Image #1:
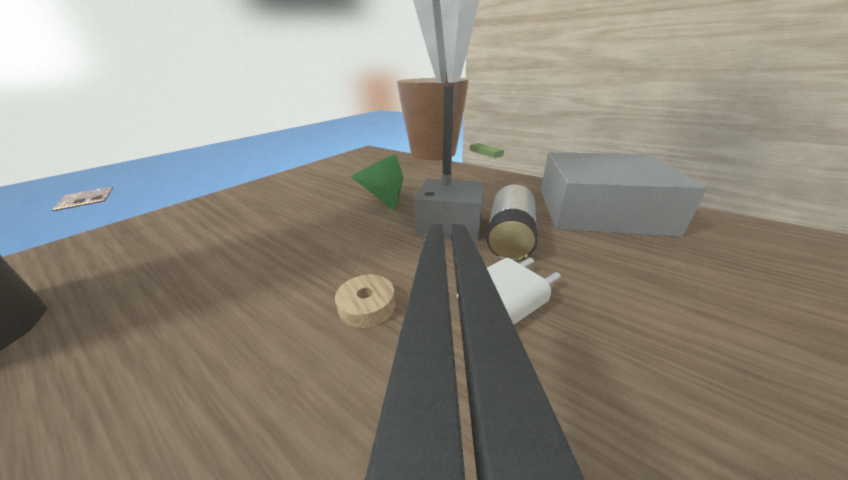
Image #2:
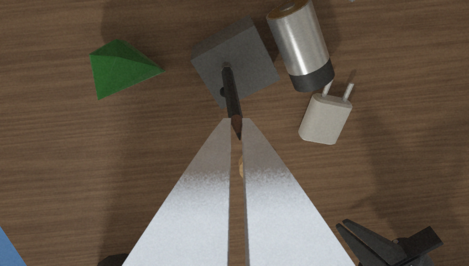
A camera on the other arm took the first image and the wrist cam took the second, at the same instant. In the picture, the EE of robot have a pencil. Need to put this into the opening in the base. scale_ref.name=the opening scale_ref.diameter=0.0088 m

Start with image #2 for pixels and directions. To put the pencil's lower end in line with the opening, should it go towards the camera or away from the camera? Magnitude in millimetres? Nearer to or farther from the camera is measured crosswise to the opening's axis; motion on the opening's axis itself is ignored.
20.6 mm away

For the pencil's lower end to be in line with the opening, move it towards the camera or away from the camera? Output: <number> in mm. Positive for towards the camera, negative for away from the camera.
-20.6

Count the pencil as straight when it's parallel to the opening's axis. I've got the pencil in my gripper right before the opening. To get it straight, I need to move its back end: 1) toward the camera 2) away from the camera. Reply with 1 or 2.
1

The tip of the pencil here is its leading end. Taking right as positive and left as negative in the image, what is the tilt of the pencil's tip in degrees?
-2°

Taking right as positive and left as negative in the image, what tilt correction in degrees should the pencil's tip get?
2°
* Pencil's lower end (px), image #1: (446, 183)
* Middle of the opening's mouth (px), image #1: (429, 193)
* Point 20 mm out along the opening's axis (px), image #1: (429, 168)
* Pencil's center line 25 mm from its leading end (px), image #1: (447, 153)
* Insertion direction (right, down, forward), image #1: [0.03, 0.85, 0.53]
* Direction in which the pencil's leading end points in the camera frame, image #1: [0.02, 0.82, 0.57]
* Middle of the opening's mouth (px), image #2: (225, 91)
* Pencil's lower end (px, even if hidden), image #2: (226, 66)
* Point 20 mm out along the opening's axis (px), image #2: (226, 104)
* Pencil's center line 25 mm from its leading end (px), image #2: (228, 81)
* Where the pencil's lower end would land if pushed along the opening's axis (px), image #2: (225, 65)
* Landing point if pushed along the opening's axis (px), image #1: (446, 186)
